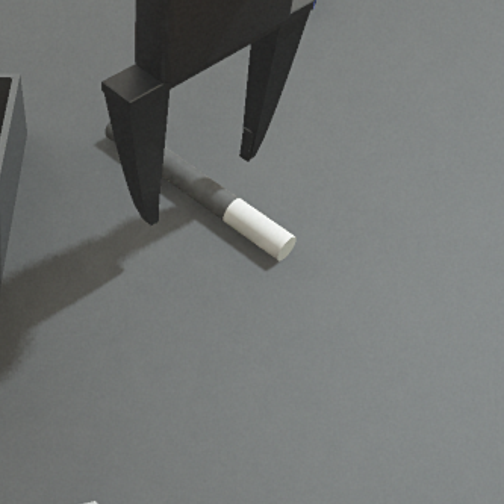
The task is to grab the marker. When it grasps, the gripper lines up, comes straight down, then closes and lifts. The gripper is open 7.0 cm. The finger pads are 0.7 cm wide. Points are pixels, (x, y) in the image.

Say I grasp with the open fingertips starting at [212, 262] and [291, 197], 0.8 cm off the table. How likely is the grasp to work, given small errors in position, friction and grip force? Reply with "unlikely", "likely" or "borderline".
likely
